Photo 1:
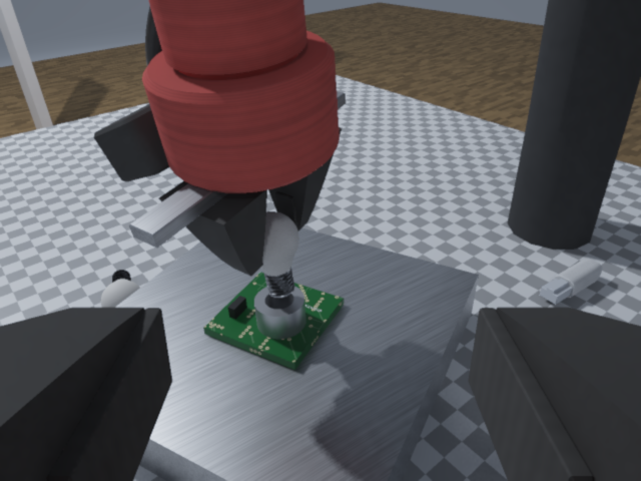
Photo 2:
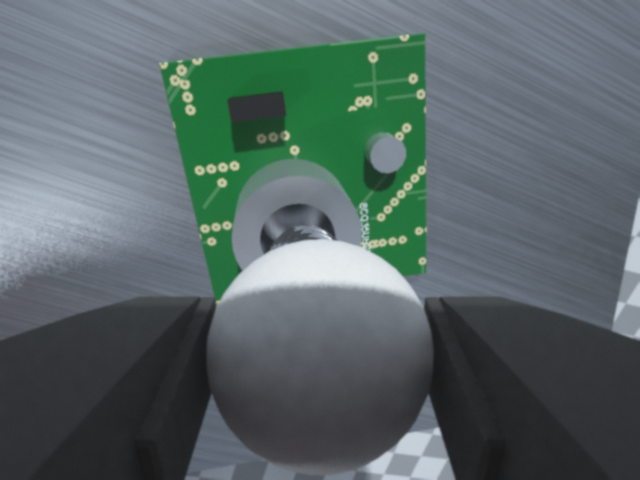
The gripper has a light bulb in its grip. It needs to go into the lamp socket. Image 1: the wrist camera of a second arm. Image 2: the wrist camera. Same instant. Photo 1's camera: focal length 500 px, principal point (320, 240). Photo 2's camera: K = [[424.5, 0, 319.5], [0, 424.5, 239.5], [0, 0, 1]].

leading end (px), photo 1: (281, 289)
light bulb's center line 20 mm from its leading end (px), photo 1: (275, 256)
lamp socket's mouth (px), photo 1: (279, 299)
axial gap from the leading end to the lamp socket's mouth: 6.3 mm
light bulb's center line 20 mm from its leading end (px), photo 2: (313, 310)
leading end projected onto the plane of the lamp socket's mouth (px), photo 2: (302, 245)
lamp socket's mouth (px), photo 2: (298, 239)

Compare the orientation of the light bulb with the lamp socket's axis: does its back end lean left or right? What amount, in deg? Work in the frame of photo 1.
4.7° left

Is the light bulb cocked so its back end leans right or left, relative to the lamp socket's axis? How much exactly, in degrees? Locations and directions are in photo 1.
4.7° left

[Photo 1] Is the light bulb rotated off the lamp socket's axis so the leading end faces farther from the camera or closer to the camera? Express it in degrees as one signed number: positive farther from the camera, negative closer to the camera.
-1.8

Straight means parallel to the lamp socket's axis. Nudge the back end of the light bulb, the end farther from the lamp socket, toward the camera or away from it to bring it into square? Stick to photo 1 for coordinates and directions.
Toward the camera
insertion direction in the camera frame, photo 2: [-0.12, -0.39, 0.91]
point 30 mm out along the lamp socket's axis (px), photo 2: (314, 327)
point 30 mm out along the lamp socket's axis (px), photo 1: (274, 250)
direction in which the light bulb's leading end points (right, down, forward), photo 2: [-0.09, -0.31, 0.95]
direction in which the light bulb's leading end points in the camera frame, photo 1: [0.12, 0.84, 0.53]
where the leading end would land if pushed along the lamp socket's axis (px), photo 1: (282, 299)
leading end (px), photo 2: (305, 259)
